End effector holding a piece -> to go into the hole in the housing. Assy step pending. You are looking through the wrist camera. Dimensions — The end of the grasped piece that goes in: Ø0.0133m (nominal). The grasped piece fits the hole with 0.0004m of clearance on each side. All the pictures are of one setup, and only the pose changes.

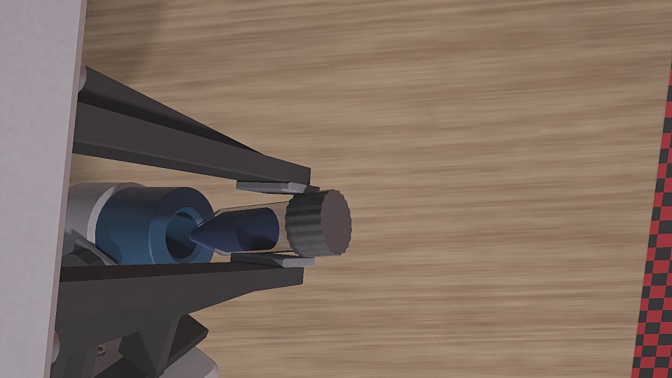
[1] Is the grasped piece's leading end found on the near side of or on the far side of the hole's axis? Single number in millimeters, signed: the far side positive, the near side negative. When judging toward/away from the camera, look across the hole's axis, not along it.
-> -3.6
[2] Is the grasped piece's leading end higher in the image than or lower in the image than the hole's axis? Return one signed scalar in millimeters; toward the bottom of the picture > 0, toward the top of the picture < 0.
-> -0.2
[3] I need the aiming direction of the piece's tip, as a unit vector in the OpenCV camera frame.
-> [-0.88, 0.11, 0.46]

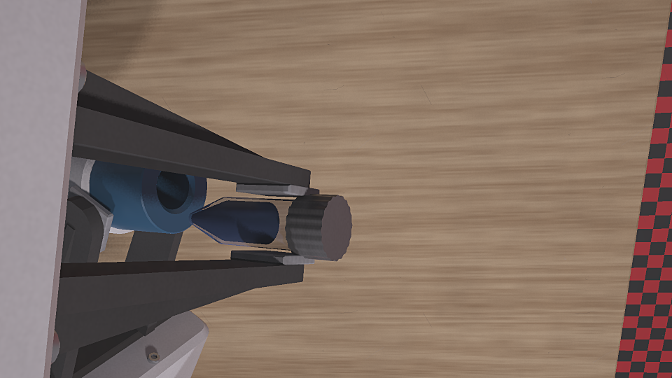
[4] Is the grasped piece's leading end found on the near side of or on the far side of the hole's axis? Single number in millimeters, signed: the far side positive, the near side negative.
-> -6.7
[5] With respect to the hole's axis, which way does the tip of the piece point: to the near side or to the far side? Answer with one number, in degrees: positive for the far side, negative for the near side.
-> 0
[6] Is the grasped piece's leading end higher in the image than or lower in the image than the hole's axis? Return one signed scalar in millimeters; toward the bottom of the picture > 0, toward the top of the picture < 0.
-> 9.1
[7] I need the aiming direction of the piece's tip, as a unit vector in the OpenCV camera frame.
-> [-0.88, -0.03, 0.47]

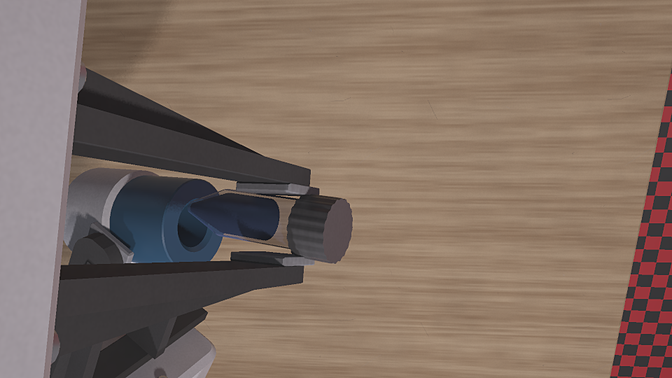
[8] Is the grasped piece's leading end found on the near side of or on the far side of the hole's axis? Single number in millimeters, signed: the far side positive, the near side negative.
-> -12.5
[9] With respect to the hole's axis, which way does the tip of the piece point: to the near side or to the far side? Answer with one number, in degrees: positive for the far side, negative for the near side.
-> -1
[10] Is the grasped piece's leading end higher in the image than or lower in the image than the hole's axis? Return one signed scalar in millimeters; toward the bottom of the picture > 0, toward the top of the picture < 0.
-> -5.2
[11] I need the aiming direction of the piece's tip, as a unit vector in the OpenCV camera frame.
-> [-0.89, -0.11, 0.44]

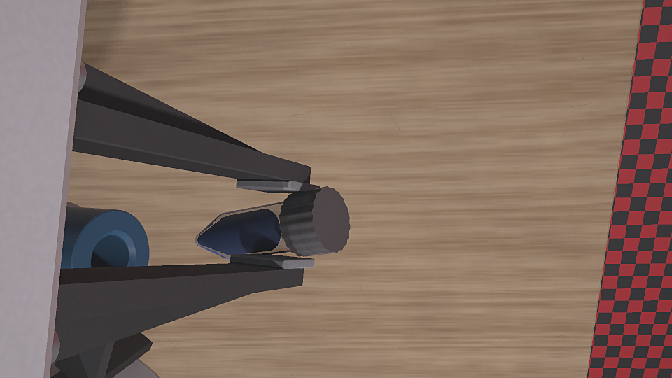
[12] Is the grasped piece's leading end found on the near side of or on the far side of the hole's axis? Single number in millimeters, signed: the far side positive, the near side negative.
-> 9.7
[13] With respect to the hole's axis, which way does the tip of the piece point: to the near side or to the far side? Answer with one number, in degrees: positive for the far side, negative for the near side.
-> 9
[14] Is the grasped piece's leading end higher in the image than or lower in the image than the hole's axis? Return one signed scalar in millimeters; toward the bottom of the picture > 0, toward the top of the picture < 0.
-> -7.9
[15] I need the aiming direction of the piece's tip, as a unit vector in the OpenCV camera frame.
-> [-0.83, 0.16, 0.54]

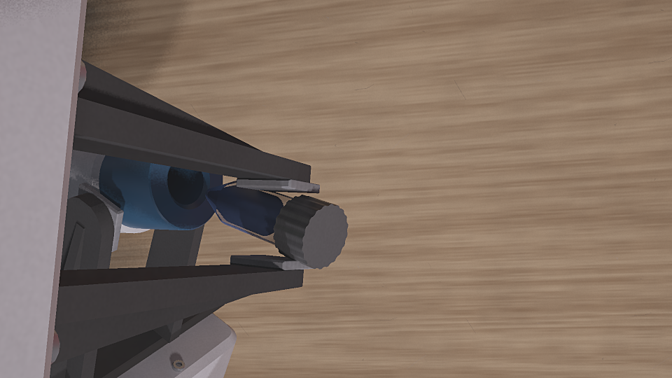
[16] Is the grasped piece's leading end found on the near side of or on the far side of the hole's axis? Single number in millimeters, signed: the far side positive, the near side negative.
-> 5.4
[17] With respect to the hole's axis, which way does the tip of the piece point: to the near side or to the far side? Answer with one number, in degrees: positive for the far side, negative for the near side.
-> 9
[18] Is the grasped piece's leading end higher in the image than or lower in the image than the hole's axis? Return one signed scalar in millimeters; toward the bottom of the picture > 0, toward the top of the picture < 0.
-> 4.0
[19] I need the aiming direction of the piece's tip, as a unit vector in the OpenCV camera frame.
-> [-0.74, -0.22, 0.63]

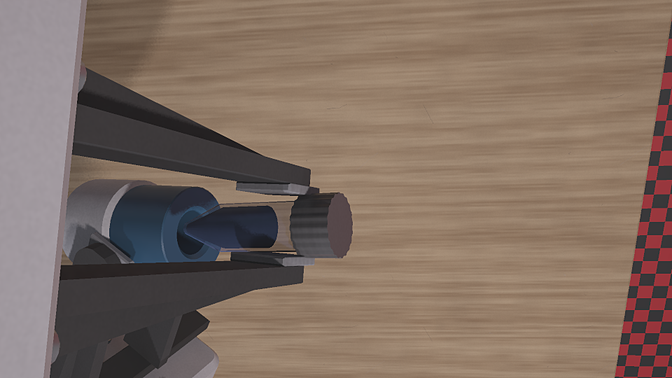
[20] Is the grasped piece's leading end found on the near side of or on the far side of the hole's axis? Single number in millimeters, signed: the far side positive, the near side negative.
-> -14.9
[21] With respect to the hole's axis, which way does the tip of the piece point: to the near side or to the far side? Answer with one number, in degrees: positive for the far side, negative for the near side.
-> -4
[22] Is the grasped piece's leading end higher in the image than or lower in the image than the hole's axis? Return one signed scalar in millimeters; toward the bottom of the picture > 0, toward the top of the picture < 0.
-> -1.0
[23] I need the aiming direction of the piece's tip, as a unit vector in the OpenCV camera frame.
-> [-0.92, 0.04, 0.39]

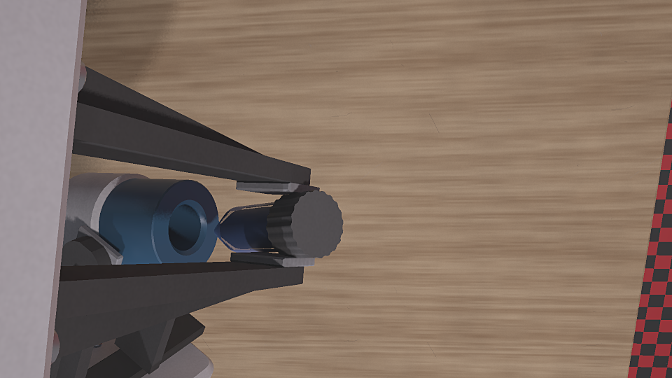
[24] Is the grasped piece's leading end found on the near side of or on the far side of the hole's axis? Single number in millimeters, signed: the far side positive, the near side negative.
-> 5.8
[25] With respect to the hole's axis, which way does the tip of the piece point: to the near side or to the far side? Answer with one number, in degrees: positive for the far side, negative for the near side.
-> 21
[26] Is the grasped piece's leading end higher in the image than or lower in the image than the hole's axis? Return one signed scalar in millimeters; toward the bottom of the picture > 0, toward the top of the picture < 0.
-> 0.3
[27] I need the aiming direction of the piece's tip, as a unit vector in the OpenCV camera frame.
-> [-0.66, 0.09, 0.74]
